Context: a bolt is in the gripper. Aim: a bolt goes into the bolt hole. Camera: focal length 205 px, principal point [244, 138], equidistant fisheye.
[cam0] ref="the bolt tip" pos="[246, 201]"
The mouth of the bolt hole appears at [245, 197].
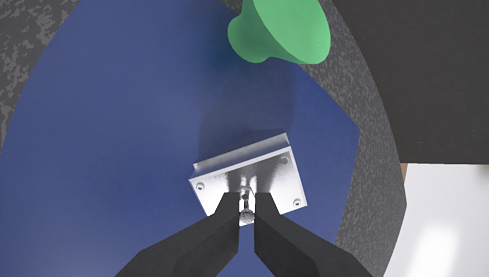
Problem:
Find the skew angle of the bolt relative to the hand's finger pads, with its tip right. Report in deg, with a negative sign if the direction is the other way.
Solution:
-2

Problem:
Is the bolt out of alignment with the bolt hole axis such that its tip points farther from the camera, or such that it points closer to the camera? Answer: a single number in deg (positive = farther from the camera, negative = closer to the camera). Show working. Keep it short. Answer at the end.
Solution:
Tip at [246, 201]
10 mm back along its center line: [246, 210]
If it were straight, that would be at [245, 212]
The difference has a component of 1.6 px closer to the camera
At about 1.66 px/mm, that's 1.6 / 1.66 = 1.0 mm
Its back end leans asin(1.0 / 10) = 6° that way, so its tip points farther from the camera
Answer: 6

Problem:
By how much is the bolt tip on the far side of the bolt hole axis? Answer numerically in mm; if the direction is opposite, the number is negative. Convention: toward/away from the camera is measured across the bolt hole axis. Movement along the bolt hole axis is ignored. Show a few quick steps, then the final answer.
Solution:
Tip at [246, 201], bolt hole at [245, 197]
Gap along the axis ≈ 0.3 mm
Pushed straight in, it lands at [246, 201]
Its miss has a component of 4.4 px farther from the camera
Scale that way ≈ 1.6 px/mm
Offset = 4.4 / 1.6 = 2.8 mm
Answer: 2.8

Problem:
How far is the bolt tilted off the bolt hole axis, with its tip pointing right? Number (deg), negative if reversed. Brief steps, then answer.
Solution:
Tip at [246, 201]
10 mm back along its center line: [246, 210]
If it were straight, that would be at [245, 212]
The difference has a component of 0.6 px right
At about 2.04 px/mm, that's 0.6 / 2.04 = 0.3 mm
Its back end leans asin(0.3 / 10) = 2° that way, so its tip points left
Answer: -2
